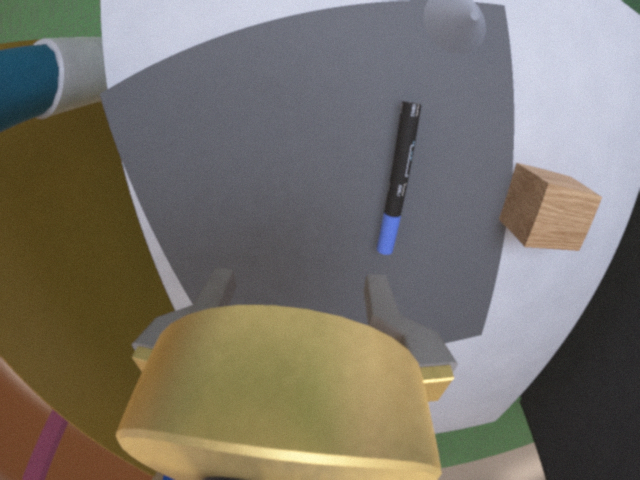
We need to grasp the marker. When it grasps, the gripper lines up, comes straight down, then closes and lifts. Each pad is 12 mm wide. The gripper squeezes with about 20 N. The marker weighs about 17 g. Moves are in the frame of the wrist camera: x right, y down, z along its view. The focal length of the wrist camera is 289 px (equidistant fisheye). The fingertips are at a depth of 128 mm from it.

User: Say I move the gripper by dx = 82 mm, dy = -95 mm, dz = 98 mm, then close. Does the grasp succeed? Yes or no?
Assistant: Yes
